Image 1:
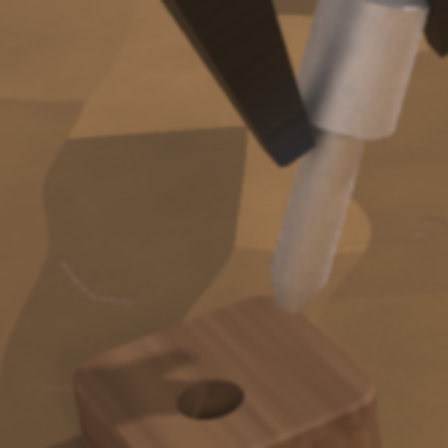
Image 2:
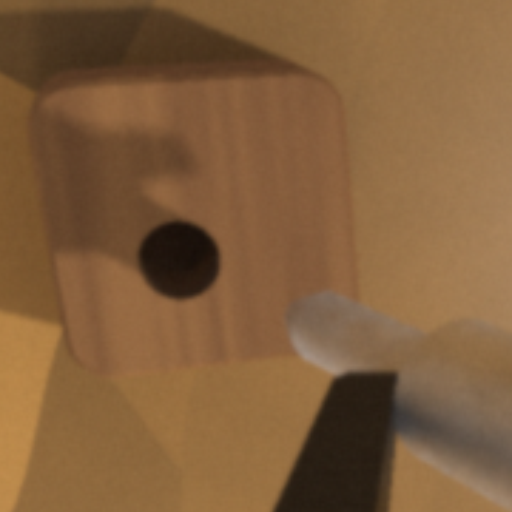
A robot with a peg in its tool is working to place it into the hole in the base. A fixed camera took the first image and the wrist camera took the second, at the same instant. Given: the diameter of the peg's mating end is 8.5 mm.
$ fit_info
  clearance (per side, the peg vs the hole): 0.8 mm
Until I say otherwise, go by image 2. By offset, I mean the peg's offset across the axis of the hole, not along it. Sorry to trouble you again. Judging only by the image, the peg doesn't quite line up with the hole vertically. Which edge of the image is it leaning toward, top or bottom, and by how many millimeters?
Bottom, 5 mm
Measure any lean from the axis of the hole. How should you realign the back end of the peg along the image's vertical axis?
Tilt it up
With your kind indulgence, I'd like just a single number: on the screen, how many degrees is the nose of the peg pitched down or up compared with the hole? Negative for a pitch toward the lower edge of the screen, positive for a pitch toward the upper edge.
+1.9°
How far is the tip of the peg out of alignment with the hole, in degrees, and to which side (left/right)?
21.4 degrees, left
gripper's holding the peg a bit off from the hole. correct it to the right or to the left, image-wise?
to the left
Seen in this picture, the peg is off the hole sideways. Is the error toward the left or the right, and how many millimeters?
Toward the right, 13 mm
